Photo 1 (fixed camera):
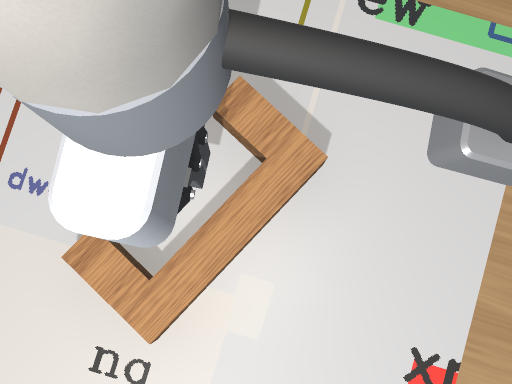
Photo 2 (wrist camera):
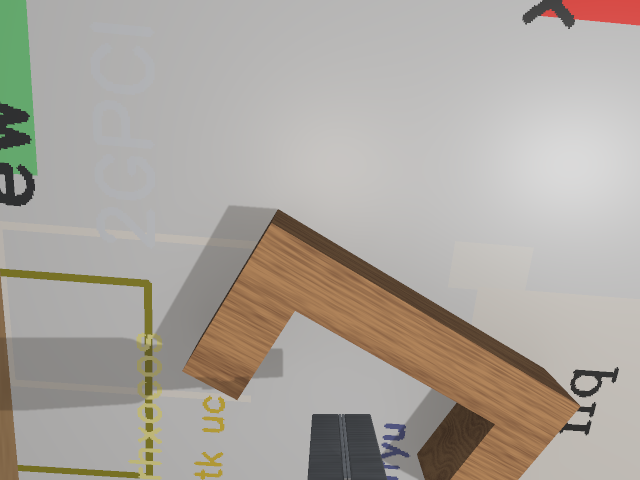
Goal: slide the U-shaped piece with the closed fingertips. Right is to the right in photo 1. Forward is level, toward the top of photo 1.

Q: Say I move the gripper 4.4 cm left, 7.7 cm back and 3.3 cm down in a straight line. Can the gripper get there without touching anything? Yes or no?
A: No
